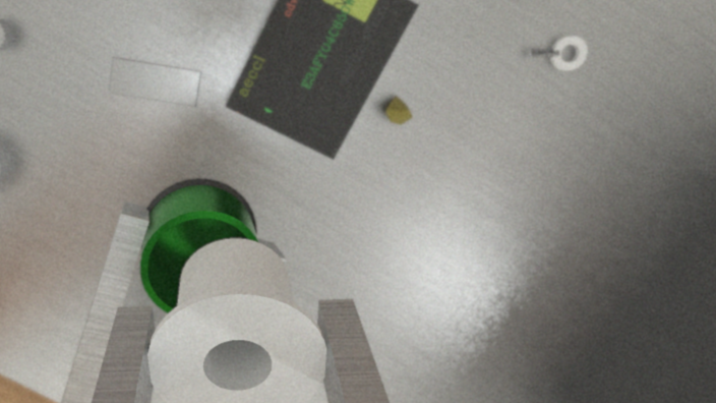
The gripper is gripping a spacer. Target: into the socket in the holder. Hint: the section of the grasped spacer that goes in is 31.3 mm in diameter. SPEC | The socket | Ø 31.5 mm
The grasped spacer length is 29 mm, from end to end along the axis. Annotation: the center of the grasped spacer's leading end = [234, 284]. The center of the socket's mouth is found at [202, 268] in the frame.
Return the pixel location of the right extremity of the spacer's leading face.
[288, 278]
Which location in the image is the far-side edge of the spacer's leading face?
[241, 325]
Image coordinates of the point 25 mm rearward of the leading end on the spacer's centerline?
[237, 351]
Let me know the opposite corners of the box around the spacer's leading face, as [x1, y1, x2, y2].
[180, 238, 288, 325]
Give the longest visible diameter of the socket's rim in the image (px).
109 px
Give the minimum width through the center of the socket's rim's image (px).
96 px
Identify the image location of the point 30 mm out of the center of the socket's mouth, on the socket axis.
[209, 334]
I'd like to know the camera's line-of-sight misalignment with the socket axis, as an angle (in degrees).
30°
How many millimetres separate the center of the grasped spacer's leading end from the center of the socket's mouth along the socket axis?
3.1 mm
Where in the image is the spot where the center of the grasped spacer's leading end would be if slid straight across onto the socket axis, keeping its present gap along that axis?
[203, 273]
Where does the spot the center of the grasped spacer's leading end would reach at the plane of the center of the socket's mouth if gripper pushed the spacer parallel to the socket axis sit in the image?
[233, 278]
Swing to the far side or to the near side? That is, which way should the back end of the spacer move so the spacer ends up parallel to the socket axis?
Near side
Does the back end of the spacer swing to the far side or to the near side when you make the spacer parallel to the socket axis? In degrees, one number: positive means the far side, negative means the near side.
-7
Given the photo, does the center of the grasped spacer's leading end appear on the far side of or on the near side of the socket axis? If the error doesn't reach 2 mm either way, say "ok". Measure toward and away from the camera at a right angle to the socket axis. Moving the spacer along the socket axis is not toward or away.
Far side
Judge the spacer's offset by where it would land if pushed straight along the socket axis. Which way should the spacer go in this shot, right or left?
It should go left.
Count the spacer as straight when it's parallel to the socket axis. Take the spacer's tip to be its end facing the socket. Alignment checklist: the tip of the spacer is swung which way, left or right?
right
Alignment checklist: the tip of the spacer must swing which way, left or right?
left
